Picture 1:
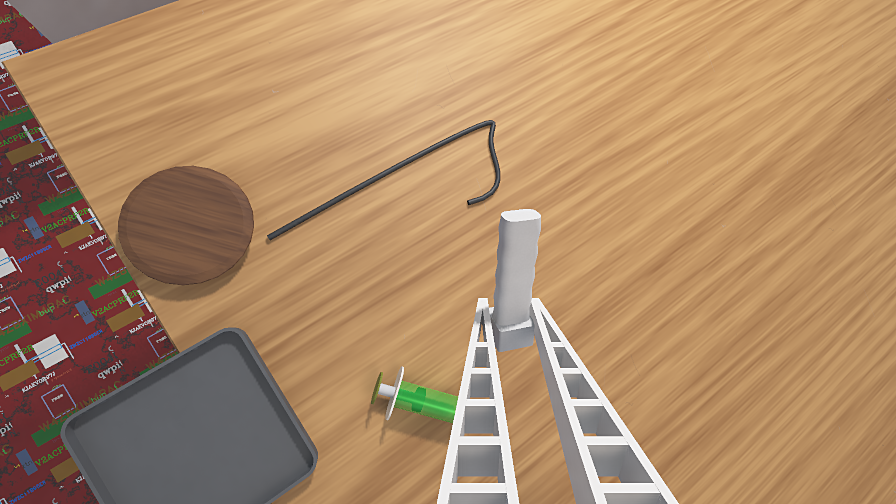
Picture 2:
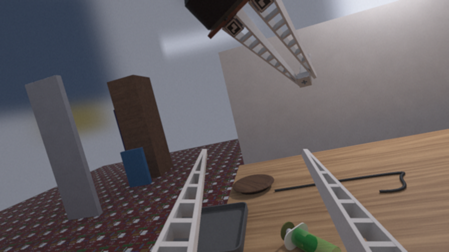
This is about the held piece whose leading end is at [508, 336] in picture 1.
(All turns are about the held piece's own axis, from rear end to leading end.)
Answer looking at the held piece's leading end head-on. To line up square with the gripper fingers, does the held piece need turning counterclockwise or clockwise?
Counterclockwise
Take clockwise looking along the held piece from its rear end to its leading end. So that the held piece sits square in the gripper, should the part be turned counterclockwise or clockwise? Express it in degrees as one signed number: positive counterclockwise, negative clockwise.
-16
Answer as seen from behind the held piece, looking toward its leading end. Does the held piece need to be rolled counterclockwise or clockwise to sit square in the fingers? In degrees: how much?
Clockwise, 16 deg
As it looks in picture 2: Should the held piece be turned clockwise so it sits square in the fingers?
No
